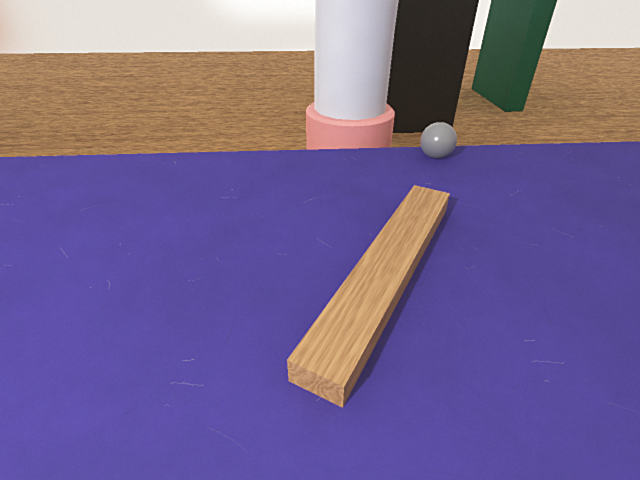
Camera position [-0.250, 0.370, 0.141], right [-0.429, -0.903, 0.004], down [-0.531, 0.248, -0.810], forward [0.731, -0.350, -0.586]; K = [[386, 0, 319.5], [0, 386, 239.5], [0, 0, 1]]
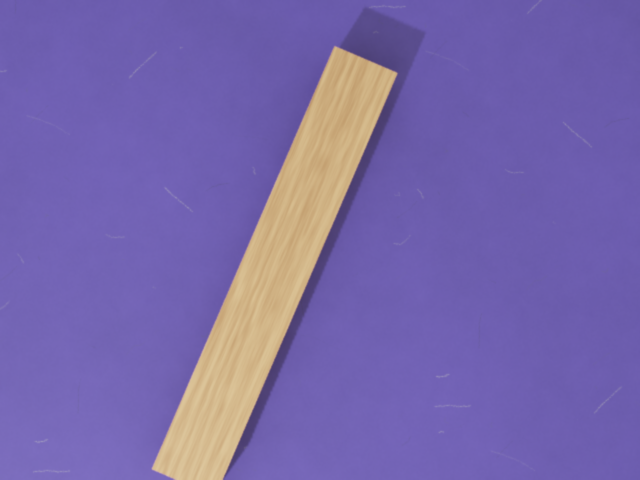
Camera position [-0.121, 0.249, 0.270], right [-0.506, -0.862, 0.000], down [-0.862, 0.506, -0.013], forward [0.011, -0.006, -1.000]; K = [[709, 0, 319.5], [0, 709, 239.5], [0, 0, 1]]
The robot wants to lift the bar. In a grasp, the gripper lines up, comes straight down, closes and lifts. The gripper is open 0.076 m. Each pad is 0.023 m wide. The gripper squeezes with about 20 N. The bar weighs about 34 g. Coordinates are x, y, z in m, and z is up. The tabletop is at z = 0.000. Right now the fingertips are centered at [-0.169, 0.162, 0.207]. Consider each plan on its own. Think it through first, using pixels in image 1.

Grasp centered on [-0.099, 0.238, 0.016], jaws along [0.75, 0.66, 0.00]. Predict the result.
Open fingertips: [350, 206] and [478, 234]
Their height above the table: 0.016 m
Way in: clear.
Between the pads: nothing. They close 0.003 m short of it.
Answer: The fingers miss it, and close on air.

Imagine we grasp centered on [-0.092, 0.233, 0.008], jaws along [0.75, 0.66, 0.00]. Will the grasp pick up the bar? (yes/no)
Open fingertips: [352, 210] and [473, 237]
Their height above the table: 0.008 m
Way in: clear.
The fingers overlap it by 0.006 m from their tips.
Width at the pads: 0.025 m
Once gripped, the pads press on it head-on.
Weight: about 34 g
Center of mass: [388, 264], 0.043 m horizontally from the middle of where it's gripped
The pads can hold that.
Answer: yes

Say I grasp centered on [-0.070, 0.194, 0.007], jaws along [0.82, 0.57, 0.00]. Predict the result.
Open fingertips: [385, 183] and [492, 210]
Their height above the table: 0.007 m
Way in: clear.
The fingers overlap it by 0.007 m from their tips.
Width at the pads: 0.024 m
Once gripped, the pads press on it head-on.
Weight: about 34 g
Center of mass: [388, 264], 0.081 m horizontally from the middle of where it's gripped
The pads can hold that.
Answer: It's held firmly, and lifts cleanly.

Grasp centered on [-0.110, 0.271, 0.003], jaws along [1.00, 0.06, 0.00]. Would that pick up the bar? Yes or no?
Open fingertips: [338, 229] and [417, 306]
Their height above the table: 0.003 m
Way in: clear.
The fingers overlap it by 0.011 m from their tips.
Width at the pads: 0.040 m
Once gripped, the pads press on it head-on.
Weight: about 34 g
Center of mass: [388, 264], 0.005 m horizontally from the middle of where it's gripped
The pads can hold that.
Answer: Yes
